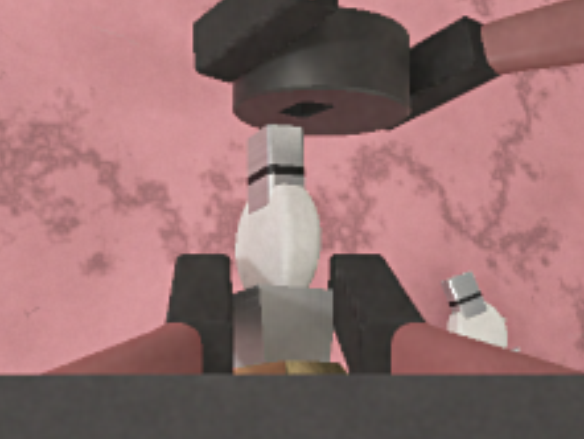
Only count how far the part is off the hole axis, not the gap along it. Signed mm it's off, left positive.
6.0 mm

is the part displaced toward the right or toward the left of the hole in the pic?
toward the left

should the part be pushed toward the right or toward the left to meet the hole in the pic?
toward the right

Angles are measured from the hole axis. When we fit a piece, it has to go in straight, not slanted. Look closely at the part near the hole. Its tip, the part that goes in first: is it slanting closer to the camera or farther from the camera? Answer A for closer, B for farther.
B

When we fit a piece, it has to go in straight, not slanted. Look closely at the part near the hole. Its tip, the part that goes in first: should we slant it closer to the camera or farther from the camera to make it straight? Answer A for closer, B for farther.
A

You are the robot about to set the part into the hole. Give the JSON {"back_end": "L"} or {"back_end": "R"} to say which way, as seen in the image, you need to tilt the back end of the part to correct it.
{"back_end": "L"}

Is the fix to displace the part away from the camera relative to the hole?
Yes

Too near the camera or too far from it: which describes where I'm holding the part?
Too near the camera.

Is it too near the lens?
Yes
